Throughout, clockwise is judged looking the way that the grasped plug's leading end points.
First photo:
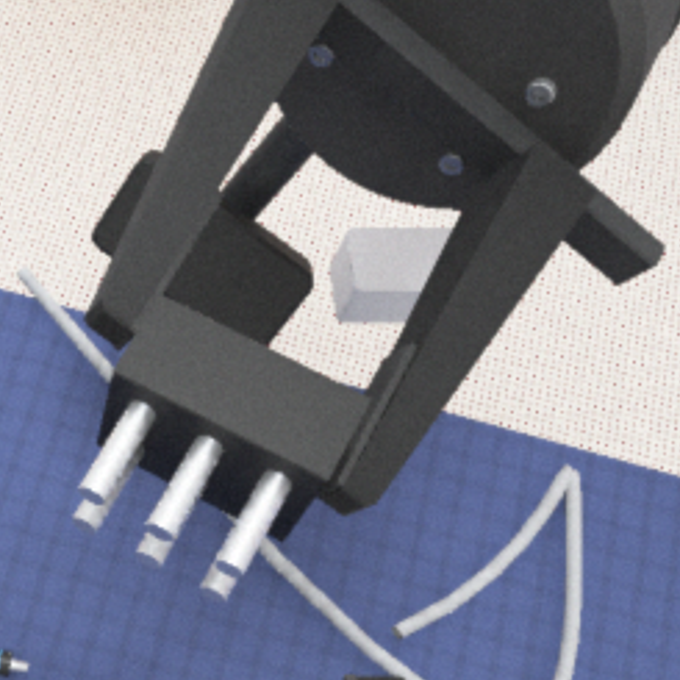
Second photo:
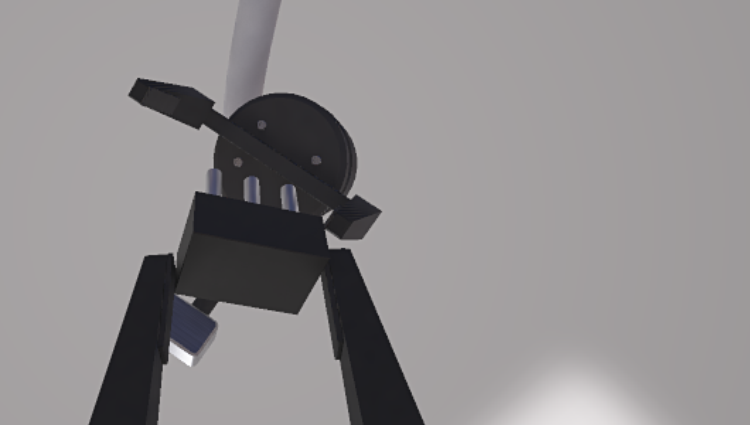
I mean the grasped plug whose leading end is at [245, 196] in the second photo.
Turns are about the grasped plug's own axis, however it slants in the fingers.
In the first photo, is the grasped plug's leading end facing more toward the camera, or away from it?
Toward

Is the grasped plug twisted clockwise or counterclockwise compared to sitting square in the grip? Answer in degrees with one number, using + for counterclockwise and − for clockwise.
-18
